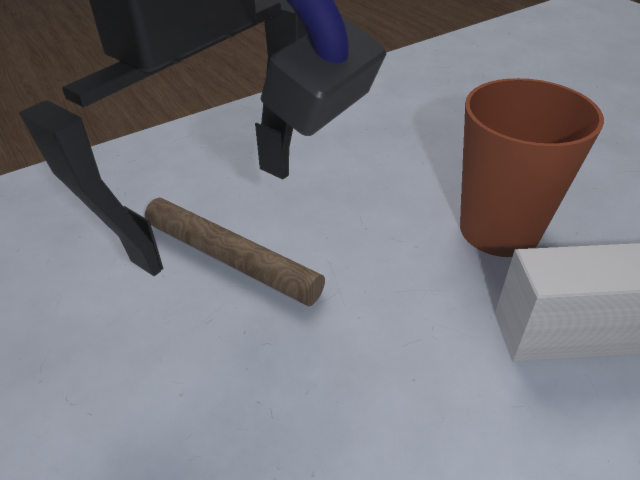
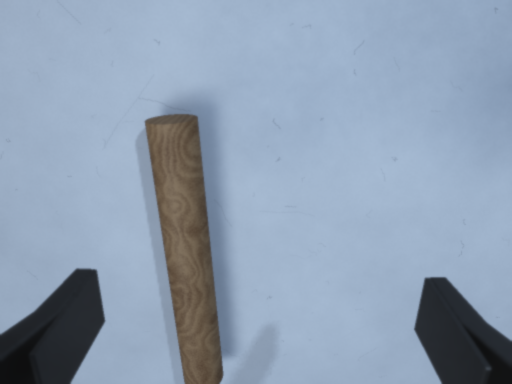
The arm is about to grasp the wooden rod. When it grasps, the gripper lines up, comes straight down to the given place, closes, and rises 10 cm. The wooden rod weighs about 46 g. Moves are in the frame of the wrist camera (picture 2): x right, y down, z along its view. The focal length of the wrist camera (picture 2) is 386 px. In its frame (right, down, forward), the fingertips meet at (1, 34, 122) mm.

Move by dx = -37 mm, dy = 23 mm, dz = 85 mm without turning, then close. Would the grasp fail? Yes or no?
Yes

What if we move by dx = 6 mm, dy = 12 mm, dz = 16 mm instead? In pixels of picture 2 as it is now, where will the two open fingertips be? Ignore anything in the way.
(135, 317) and (416, 325)

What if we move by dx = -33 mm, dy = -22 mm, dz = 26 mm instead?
(43, 219) and (304, 225)

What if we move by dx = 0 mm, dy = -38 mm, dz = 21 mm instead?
(124, 178) and (394, 184)

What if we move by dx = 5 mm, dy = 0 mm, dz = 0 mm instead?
(116, 295) and (433, 303)

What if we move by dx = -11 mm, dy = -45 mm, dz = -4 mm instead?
(60, 153) and (388, 160)

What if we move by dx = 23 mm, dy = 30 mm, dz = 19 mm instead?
(184, 363) and (460, 371)

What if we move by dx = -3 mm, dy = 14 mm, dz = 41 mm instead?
(132, 302) and (369, 308)
